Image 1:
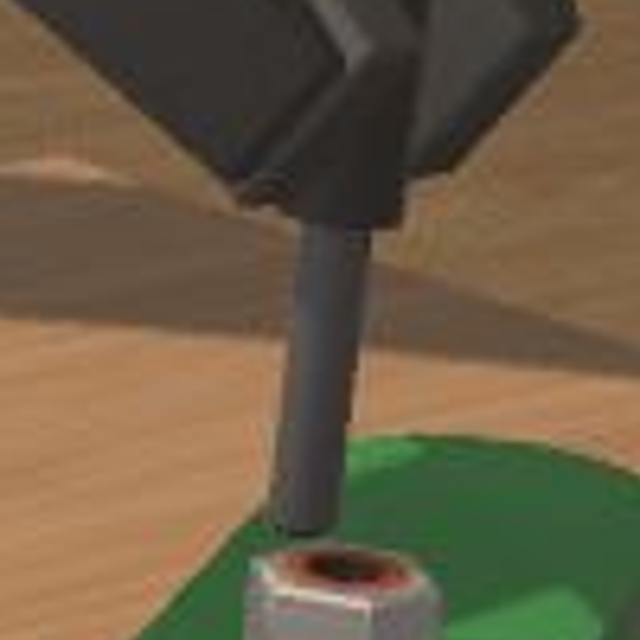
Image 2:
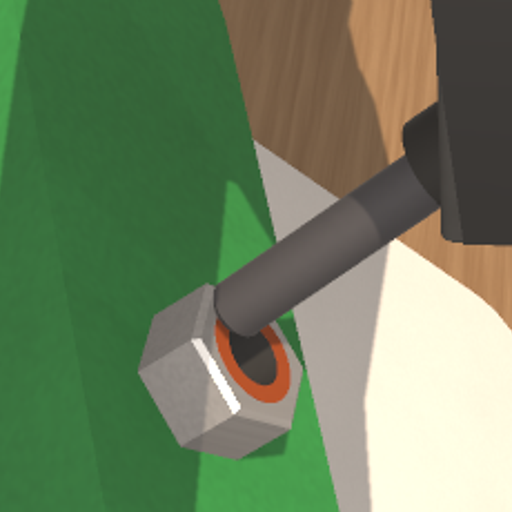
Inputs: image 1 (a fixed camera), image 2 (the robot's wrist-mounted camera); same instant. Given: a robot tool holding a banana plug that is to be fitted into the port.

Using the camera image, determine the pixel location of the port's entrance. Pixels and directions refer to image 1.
[346, 570]

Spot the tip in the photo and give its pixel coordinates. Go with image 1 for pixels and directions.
[300, 532]

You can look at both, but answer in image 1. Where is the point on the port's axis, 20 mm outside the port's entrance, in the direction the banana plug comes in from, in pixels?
[381, 220]

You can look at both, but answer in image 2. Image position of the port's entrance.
[253, 353]

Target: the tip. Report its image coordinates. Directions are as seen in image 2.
[228, 313]

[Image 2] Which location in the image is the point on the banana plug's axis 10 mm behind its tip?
[344, 234]

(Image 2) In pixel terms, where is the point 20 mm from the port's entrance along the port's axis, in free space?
[490, 212]

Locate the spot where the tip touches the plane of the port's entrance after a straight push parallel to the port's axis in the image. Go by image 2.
[215, 322]

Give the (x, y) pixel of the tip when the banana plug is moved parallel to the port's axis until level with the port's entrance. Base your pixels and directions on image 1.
[298, 552]

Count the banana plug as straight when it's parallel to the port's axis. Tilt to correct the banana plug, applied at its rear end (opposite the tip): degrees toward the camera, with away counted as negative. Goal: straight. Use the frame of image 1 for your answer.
3°

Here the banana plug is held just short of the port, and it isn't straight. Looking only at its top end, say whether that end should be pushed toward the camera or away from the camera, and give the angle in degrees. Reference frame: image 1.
Toward the camera, 3°

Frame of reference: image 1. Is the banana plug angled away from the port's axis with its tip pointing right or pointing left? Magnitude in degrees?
1° left

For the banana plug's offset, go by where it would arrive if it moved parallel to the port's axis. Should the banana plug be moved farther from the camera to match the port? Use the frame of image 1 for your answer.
No

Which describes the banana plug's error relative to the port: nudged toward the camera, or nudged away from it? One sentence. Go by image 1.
It's nudged away from the camera.

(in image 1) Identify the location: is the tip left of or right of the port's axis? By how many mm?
2.7 mm left

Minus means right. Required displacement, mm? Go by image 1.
-2.7 mm

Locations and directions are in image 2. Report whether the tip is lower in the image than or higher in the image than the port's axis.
Higher

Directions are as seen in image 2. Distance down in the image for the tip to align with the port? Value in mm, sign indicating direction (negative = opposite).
3.0
